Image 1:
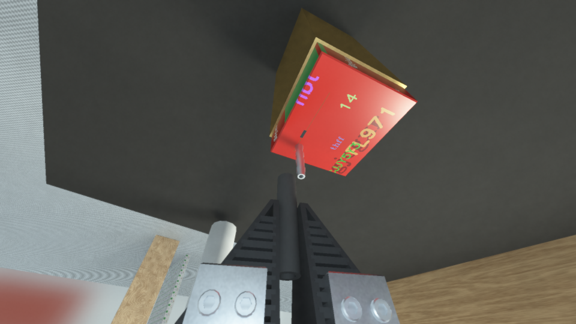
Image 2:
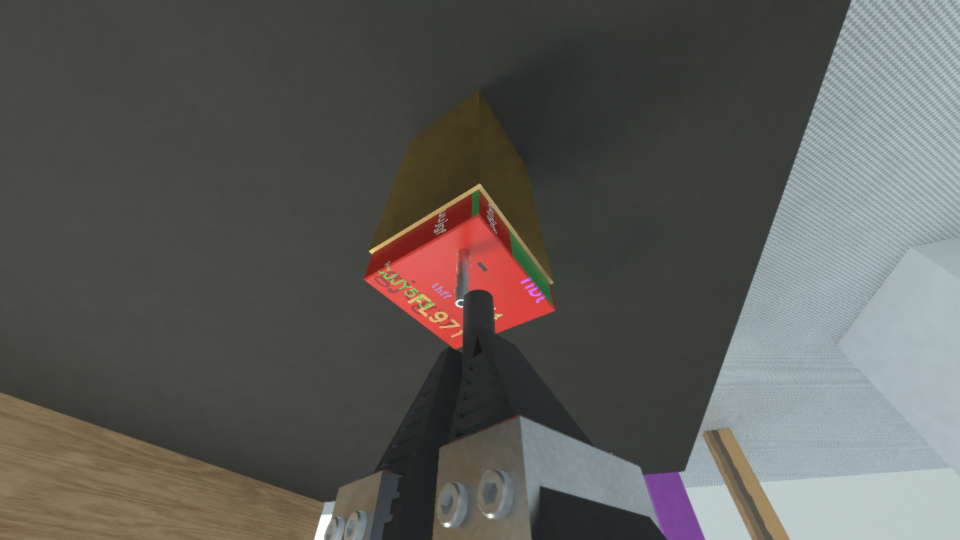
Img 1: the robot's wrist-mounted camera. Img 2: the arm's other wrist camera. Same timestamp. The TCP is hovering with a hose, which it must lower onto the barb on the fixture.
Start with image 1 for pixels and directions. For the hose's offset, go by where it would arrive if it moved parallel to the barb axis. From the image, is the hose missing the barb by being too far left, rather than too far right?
Yes

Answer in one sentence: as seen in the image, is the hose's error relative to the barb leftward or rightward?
Its error is leftward.

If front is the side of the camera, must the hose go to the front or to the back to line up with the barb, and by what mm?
To the back, 2 mm.
